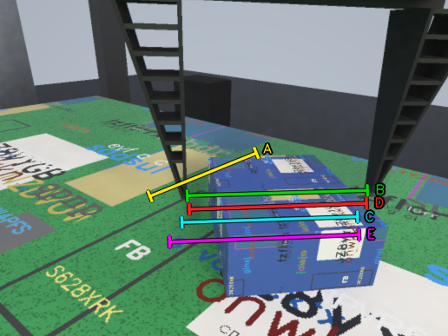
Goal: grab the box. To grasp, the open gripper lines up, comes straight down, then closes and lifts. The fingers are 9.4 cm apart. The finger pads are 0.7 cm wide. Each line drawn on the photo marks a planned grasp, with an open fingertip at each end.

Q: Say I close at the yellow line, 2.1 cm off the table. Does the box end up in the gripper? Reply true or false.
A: false
